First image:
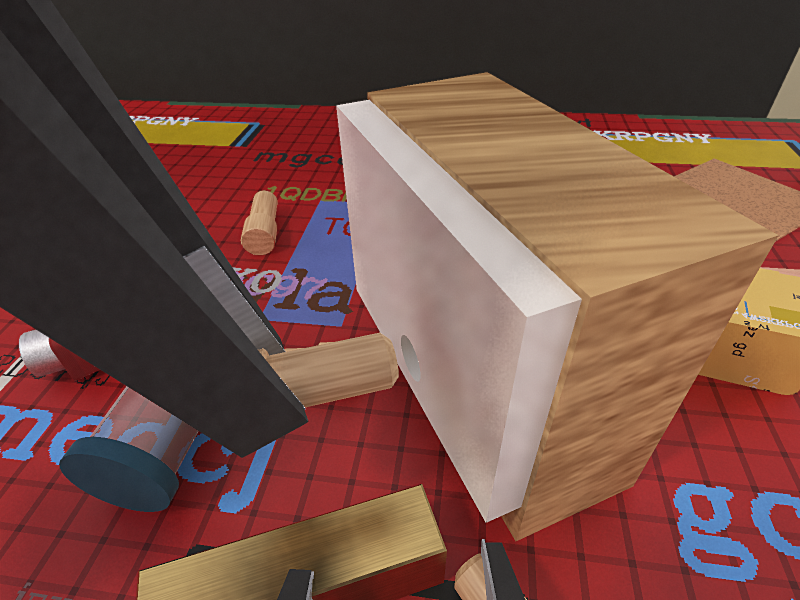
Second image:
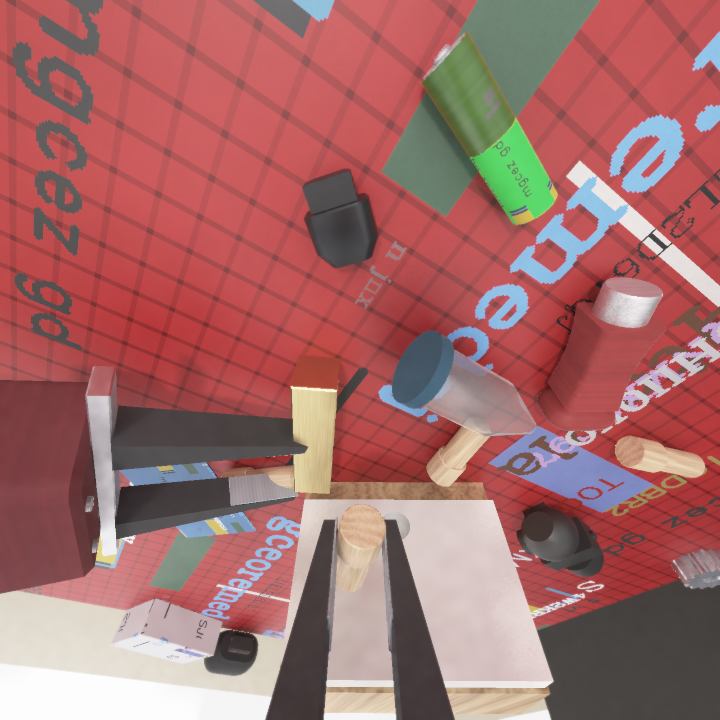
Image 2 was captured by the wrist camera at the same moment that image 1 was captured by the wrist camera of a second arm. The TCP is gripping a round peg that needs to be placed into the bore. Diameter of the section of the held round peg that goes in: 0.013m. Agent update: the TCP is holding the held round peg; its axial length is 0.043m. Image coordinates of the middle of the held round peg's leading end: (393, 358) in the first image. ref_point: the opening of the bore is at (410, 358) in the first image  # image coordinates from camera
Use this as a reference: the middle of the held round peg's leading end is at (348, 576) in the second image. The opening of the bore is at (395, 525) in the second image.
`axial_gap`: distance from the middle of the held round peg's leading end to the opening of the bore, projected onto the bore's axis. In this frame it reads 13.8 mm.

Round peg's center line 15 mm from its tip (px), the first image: (329, 372)
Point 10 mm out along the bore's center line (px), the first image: (380, 368)
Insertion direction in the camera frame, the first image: [0.92, -0.28, 0.27]
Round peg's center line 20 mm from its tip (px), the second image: (354, 554)
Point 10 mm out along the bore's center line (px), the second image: (396, 515)
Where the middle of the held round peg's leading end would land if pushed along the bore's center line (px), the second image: (349, 589)
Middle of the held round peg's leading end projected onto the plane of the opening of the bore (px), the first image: (447, 340)
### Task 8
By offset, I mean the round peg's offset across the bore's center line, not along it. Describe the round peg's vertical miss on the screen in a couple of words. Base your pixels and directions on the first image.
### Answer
Too far up
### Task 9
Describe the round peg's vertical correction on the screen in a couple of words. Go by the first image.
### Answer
Move it down
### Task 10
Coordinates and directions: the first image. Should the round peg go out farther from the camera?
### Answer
Yes
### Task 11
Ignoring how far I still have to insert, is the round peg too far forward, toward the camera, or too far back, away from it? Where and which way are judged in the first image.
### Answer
It's too far forward.
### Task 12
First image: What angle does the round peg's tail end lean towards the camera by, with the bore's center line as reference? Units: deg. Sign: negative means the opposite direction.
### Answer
-5
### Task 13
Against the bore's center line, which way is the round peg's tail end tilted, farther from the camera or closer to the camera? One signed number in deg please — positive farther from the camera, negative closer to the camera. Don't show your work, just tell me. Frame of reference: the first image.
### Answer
5
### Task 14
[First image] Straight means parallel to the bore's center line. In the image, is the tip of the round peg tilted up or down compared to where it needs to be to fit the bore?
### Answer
down
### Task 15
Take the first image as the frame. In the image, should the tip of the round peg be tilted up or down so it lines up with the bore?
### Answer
up
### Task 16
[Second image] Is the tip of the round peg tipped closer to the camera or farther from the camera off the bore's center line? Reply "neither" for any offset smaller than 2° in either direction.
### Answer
neither
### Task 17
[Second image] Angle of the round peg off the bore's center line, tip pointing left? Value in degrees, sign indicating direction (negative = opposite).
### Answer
8
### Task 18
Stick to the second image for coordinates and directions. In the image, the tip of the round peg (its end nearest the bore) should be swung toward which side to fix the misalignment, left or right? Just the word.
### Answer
right
